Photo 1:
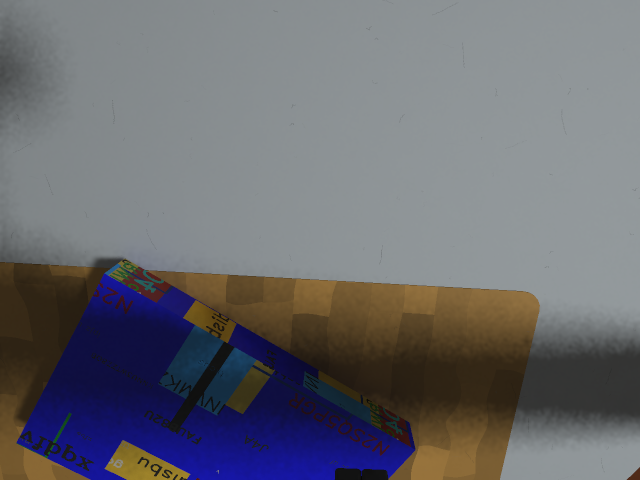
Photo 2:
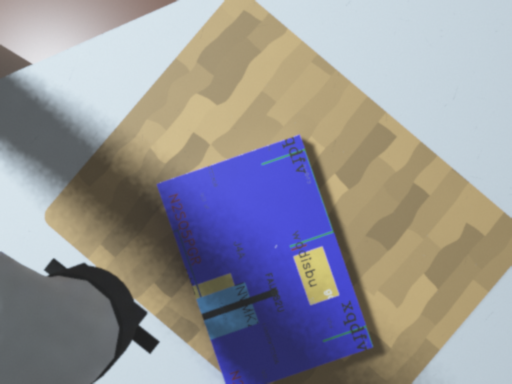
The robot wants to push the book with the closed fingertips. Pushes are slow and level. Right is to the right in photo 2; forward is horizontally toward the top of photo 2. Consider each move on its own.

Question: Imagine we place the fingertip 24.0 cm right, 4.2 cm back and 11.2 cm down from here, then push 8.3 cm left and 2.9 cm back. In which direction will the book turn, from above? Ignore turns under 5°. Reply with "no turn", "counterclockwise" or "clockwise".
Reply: clockwise

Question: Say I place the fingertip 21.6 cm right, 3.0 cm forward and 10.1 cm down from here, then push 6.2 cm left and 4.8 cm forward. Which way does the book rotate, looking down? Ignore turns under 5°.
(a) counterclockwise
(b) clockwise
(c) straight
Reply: a

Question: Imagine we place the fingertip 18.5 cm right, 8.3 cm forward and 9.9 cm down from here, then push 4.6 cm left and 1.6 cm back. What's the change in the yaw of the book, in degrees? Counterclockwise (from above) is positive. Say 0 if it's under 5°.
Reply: 13
